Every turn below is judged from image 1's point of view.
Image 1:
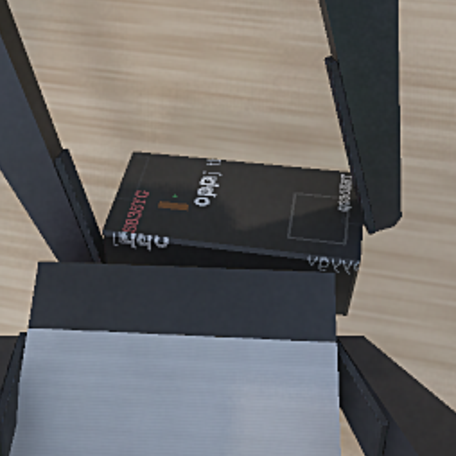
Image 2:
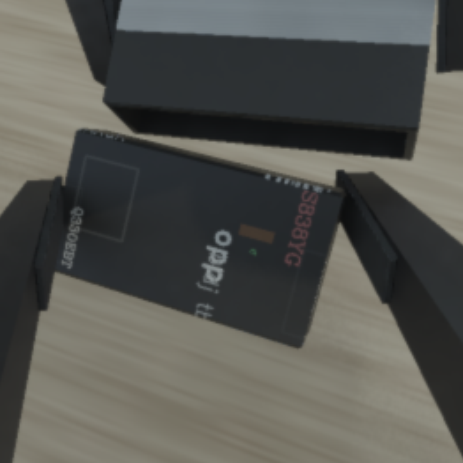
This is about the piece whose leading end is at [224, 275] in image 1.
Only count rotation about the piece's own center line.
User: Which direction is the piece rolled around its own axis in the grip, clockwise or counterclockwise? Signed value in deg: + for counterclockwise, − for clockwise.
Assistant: -18.5
